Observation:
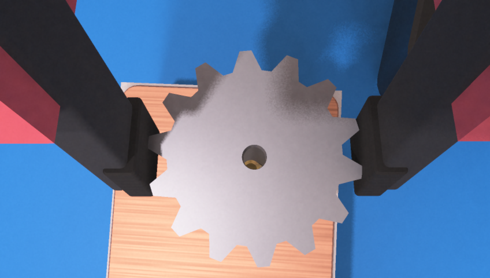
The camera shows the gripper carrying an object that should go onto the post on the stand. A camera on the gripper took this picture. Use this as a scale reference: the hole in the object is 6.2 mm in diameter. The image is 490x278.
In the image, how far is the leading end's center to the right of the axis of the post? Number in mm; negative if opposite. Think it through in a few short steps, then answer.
Leading end at [254, 158], post at [250, 169]
Gap along the axis ≈ 9.7 mm
Pushed straight on, it lands at [256, 159]
Its miss has a component of 5.3 px to the right
Scale that way ≈ 3.32 px/mm
Offset = 5.3 / 3.32 = 1.6 mm
Answer: 1.6
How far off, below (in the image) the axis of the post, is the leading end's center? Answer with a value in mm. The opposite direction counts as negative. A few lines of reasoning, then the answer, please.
Leading end at [254, 158], post at [250, 169]
Gap along the axis ≈ 9.7 mm
Pushed straight on, it lands at [256, 159]
Its miss has a component of 9.7 px toward the top of the picture
Scale that way ≈ 3.34 px/mm
Offset = 9.7 / 3.34 = 2.9 mm
Answer: -2.9
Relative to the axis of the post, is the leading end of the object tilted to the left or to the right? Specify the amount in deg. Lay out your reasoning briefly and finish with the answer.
Leading end at [254, 158]
10 mm back along its center line: [254, 157]
If it were straight, that would be at [252, 156]
The difference has a component of 2.0 px to the right
At about 3.89 px/mm, that's 2.0 / 3.89 = 0.5 mm
Its rear end leans asin(0.5 / 10) = 3° that way, so its leading end points to the left
Answer: Left, 3°
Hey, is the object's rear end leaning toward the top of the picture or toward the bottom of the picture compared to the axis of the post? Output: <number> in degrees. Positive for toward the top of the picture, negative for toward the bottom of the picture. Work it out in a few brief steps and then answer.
Leading end at [254, 158]
10 mm back along its center line: [254, 157]
If it were straight, that would be at [252, 156]
The difference has a component of 0.7 px toward the bottom of the picture
At about 3.9 px/mm, that's 0.7 / 3.9 = 0.2 mm
Its rear end leans asin(0.2 / 10) = 1° that way, so its leading end points toward the top of the picture
Answer: -1
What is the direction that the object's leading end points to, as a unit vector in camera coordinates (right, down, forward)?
[0.02, 0.07, 1.00]
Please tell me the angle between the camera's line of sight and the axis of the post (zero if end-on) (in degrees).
4°
